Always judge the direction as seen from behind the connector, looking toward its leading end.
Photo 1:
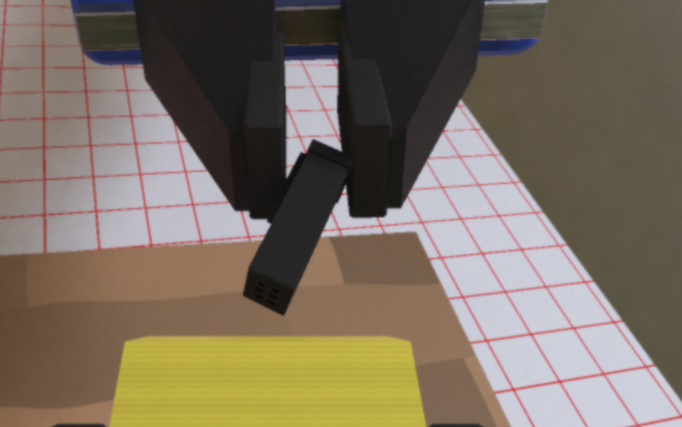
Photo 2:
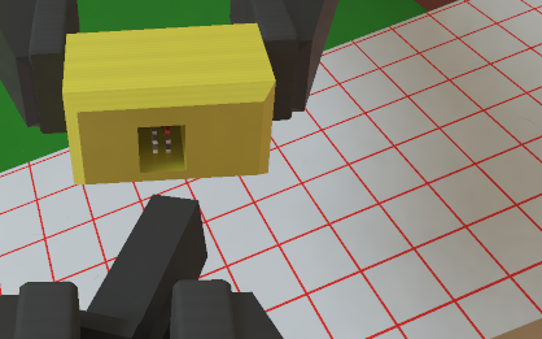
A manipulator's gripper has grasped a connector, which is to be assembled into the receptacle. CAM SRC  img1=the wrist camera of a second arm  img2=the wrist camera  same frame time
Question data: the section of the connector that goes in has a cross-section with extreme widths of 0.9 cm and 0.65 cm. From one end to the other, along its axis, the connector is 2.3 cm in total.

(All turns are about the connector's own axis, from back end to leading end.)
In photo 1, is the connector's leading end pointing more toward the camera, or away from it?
Toward
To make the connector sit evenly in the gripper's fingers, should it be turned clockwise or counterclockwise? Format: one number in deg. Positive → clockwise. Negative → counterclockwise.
10
